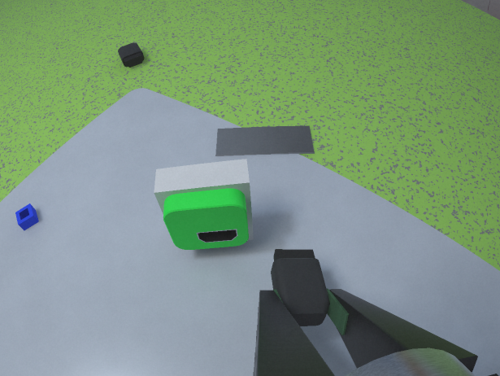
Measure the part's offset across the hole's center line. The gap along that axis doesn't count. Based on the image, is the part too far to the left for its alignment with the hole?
No
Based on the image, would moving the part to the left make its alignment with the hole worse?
No
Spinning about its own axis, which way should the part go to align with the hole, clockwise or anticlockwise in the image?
It should go anticlockwise.
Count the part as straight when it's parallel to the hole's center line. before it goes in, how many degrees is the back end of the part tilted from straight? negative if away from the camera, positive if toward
+14°
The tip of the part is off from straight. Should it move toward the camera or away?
toward
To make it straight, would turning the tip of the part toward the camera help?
Yes
